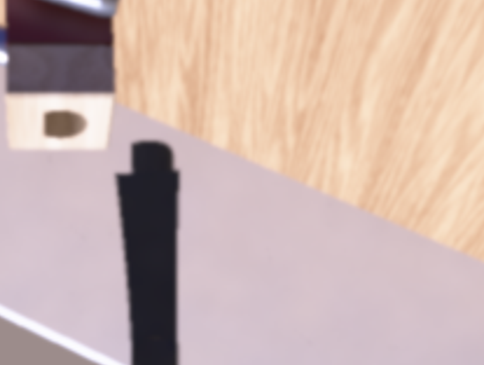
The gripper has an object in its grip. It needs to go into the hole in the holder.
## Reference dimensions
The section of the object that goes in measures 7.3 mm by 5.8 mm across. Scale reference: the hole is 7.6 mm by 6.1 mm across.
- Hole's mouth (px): (60, 124)
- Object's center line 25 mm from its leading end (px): (153, 328)
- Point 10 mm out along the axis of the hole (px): (61, 194)
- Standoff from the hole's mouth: 0.0028 m
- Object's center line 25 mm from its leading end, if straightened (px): (153, 328)
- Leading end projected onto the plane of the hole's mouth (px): (145, 133)
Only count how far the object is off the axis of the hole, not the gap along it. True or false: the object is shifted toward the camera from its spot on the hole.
False
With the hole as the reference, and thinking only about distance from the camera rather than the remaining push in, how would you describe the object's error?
Further from the camera than the target
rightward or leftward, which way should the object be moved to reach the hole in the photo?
leftward
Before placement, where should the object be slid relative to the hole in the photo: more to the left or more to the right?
It should be slid more to the left.
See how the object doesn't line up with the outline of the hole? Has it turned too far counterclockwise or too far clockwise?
counterclockwise
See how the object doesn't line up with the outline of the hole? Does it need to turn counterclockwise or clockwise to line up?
clockwise
